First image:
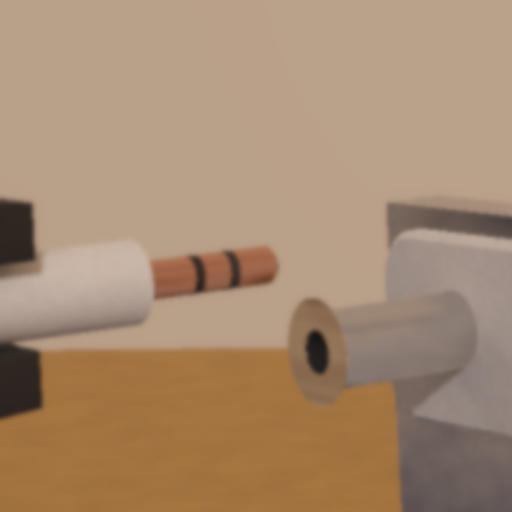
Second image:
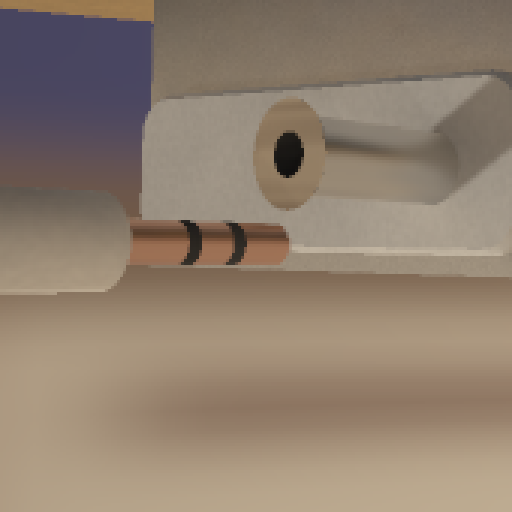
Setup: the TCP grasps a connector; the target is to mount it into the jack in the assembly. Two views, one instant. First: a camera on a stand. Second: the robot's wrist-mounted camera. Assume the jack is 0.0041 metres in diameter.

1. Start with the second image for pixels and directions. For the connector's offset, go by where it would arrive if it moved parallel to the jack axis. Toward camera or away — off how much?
3.4 mm toward the camera.
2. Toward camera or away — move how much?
3.4 mm away from the camera.
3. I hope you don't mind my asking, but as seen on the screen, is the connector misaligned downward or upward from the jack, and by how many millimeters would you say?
Downward, 7.9 mm
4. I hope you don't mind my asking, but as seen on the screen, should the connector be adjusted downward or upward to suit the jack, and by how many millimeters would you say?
Upward, 7.9 mm
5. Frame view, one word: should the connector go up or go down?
up
